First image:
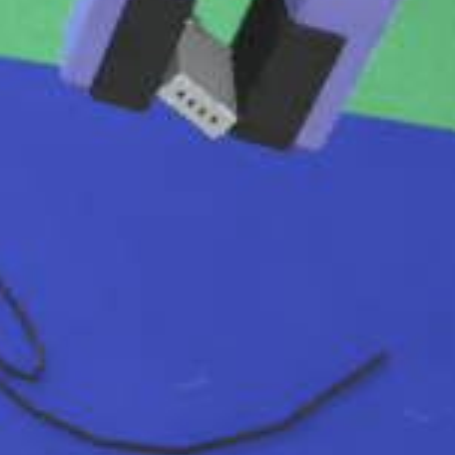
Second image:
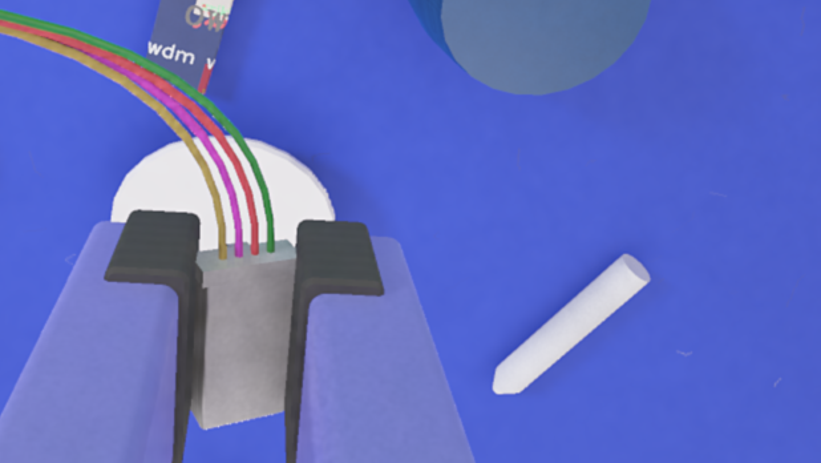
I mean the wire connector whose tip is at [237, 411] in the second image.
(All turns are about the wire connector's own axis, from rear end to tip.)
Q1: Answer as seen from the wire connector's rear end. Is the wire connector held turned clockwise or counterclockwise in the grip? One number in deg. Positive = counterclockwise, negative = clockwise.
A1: 24

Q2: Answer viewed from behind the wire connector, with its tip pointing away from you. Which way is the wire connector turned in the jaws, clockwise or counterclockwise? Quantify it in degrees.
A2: counterclockwise, 24°

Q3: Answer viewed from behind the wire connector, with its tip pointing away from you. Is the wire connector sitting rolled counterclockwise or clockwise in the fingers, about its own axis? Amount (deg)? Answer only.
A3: counterclockwise, 24°
